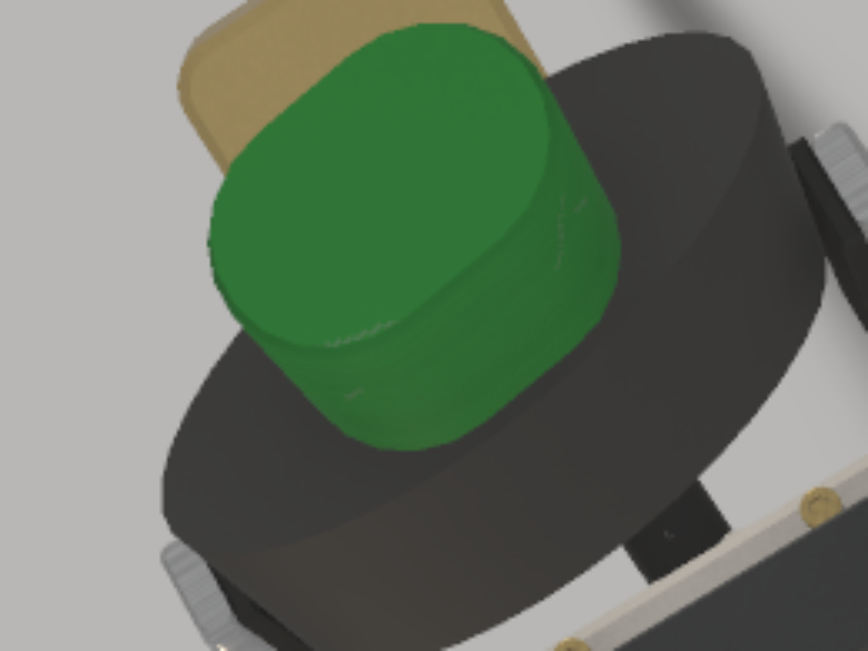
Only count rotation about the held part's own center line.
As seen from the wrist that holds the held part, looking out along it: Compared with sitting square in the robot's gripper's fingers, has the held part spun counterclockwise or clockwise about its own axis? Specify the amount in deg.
clockwise, 8 deg
